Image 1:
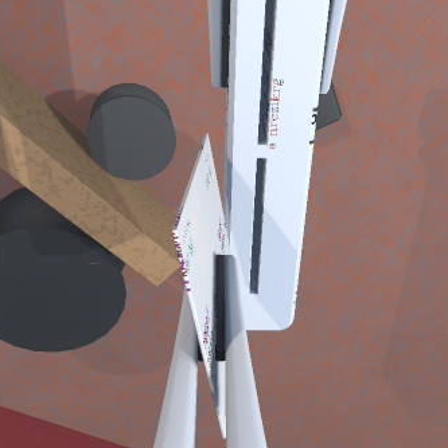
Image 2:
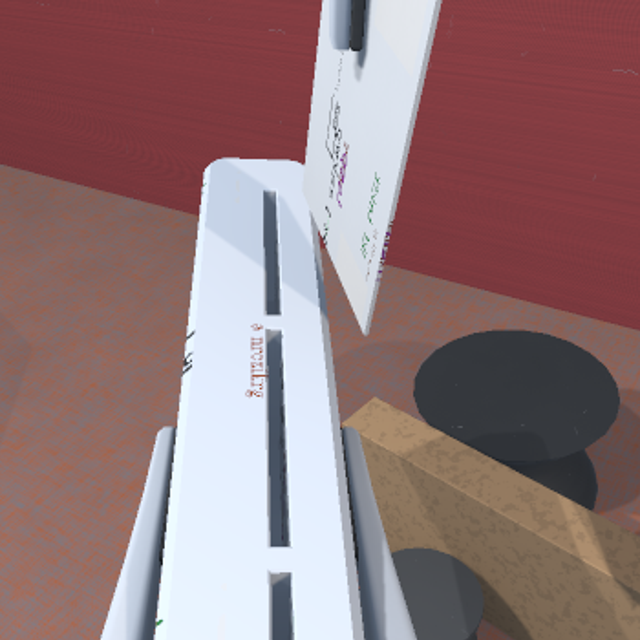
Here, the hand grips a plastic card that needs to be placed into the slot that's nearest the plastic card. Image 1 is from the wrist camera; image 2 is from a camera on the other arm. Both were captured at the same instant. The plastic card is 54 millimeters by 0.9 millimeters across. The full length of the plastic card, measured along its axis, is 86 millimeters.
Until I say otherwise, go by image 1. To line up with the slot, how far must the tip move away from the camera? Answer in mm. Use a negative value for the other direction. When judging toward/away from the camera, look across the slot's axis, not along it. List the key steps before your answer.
Image 1: tip at (221,209), slot at (256,231)
Image 2: tip at (331,256), slot at (272,245)
Let g be the gap along the axis, d the offset away from image 1's camera, and s the offset to the right in image 1
s ≈ -12.2 mm
In image 1 it looks -9.5 mm out along the axis: 0.45 g + 0.89 d + 0.06 s = -9.5
In image 2 it looks -2.1 mm out along the axis: 0.87 g + 0.49 d - 0.06 s = -2.1
Solving: g = 3.2 mm, d = -11.5 mm
Final answer: 11.5
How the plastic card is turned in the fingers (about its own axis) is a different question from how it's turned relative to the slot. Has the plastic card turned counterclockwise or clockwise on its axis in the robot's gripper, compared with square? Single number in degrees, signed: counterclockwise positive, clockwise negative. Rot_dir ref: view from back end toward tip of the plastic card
11
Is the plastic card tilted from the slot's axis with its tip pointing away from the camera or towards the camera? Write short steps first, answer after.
Tip at (221,209)
50 mm back along its center line: (212,271)
If it were straight, that would be at (222,284)
The difference has a component of 12.8 px towards the camera
At about 3.09 px/mm, that's 12.8 / 3.09 = 4.1 mm
Its back end leans asin(4.1 / 50) = 5° that way, so its tip points away from the camera
Final answer: Away
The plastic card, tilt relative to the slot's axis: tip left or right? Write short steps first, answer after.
Tip at (221,209)
50 mm back along its center line: (212,271)
If it were straight, that would be at (222,284)
The difference has a component of 8.8 px left
At about 3.65 px/mm, that's 8.8 / 3.65 = 2.4 mm
Its back end leans asin(2.4 / 50) = 3° that way, so its tip points right
Final answer: Right
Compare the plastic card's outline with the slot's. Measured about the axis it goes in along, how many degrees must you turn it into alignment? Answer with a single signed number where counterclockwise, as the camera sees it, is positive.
-12 degrees
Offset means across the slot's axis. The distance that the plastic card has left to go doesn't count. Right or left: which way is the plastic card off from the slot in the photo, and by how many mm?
Left, 12.2 mm
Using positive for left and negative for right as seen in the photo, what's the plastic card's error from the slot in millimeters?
+12.2 mm
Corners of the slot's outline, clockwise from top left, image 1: (256,158), (265,159), (256,294), (249,294)
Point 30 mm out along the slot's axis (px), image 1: (262,273)
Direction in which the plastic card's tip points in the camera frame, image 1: [-0.05, -0.47, 0.88]
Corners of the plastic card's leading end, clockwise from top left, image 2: (303,194), (306,194), (366,331), (361,331)
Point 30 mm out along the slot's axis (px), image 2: (273,114)
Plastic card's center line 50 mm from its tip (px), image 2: (369,12)
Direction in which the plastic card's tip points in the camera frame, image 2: [-0.12, 0.62, 0.77]
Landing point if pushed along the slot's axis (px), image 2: (330,269)
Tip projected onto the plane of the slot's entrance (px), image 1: (221,205)
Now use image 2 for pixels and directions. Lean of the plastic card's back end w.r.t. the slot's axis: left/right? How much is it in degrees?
Right, 4°
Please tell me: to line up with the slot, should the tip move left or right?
Left
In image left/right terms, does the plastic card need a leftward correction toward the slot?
Yes
